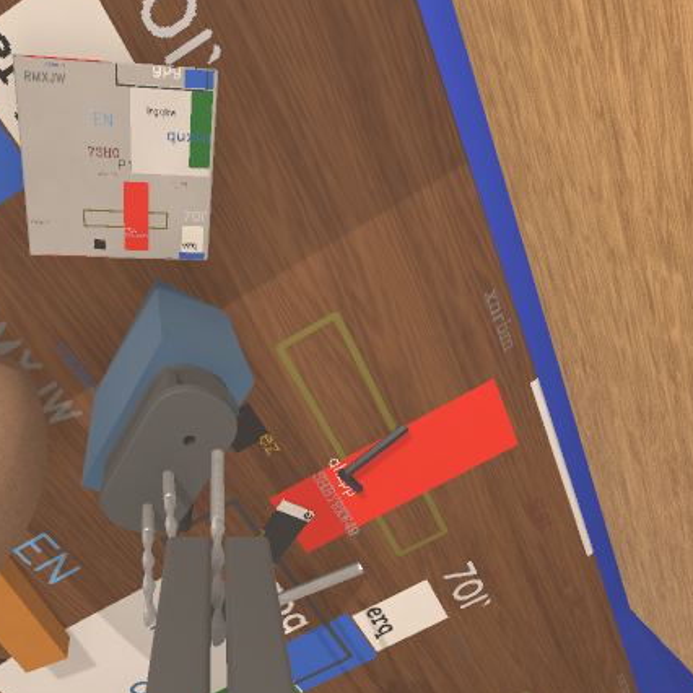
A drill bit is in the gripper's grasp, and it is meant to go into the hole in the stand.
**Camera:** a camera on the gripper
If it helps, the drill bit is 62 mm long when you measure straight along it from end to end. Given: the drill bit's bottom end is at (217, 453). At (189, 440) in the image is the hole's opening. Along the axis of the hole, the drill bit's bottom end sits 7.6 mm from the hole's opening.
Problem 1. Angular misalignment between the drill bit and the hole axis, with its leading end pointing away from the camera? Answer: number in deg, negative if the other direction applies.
-6

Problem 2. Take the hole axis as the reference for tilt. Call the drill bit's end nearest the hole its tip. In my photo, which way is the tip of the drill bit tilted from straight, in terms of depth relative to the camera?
Toward the camera

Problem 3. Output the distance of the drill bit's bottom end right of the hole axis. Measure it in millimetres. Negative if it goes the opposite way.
8

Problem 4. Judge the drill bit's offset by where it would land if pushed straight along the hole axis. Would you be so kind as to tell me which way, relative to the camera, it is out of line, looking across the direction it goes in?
Away from the camera

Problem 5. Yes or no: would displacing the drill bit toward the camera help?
Yes

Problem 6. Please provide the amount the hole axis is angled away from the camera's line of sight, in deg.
34°

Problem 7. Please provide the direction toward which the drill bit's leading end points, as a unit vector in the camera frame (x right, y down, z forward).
[0.00, -0.56, 0.83]

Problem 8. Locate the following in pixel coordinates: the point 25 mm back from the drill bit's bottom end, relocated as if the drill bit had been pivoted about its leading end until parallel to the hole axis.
(228, 505)

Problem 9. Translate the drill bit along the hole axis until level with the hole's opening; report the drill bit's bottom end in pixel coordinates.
(214, 439)
